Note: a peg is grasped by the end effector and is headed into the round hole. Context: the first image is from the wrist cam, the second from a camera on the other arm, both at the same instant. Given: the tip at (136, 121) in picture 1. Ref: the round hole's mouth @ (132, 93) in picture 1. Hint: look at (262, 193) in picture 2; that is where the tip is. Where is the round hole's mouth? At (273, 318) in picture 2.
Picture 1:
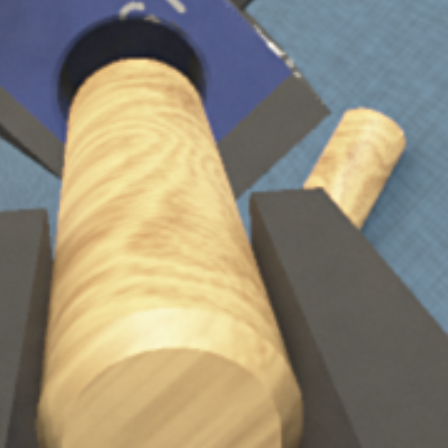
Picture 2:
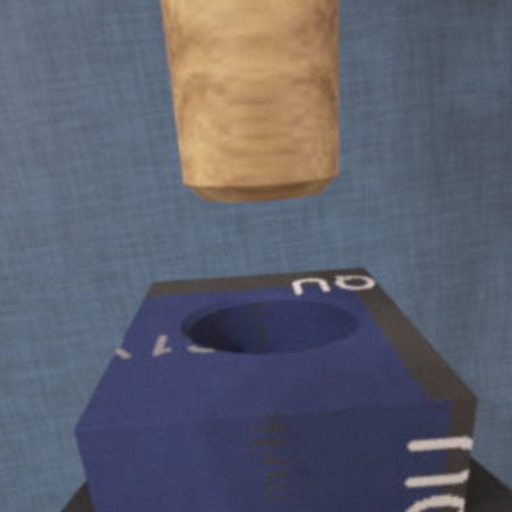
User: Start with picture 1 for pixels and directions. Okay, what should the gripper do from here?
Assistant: It's lined up and straight, so push it straight in.
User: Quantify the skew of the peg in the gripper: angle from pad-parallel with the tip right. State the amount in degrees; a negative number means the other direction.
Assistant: 0.0
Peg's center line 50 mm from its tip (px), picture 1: (152, 265)
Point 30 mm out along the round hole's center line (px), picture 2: (258, 81)
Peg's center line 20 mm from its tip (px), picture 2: (250, 6)
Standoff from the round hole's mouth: 17 mm
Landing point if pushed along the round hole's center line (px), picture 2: (270, 319)
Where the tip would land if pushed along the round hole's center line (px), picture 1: (133, 91)
